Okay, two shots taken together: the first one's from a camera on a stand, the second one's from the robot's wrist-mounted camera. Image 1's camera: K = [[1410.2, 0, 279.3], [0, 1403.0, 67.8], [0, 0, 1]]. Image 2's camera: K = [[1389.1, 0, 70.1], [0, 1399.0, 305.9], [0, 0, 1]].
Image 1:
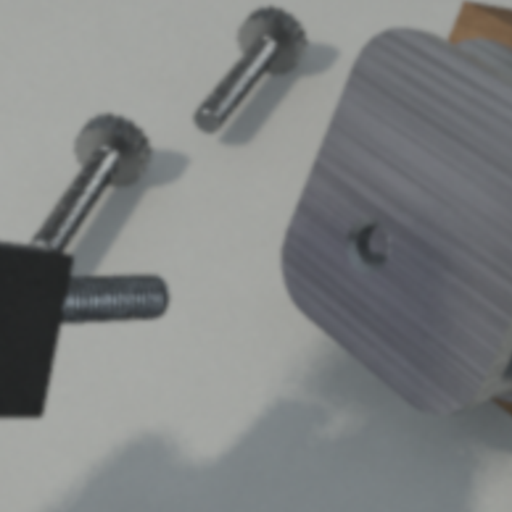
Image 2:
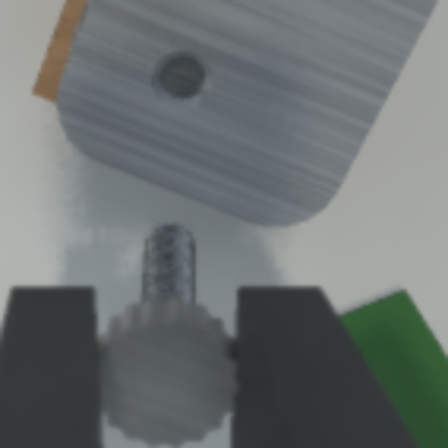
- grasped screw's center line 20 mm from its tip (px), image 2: (167, 325)
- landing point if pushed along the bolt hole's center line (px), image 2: (176, 122)
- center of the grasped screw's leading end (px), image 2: (170, 244)
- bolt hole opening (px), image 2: (182, 80)
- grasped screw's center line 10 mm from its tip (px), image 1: (95, 299)
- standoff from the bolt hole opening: 41 mm
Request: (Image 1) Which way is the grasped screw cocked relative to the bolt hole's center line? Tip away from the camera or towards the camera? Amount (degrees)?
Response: 0.6 degrees away
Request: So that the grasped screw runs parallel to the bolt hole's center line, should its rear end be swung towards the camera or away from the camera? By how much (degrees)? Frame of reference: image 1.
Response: 0.6 degrees away
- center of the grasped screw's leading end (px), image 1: (156, 296)
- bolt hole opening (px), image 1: (367, 245)
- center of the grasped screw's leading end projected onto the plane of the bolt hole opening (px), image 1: (360, 285)
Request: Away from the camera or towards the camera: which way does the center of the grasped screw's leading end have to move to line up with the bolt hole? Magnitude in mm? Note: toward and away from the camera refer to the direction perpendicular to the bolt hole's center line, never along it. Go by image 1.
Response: 2 mm towards
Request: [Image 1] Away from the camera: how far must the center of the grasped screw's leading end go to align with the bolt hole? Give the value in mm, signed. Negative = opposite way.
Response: -2
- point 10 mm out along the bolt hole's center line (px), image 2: (181, 104)
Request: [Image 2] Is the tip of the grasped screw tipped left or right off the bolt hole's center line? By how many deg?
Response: 0.5 degrees left
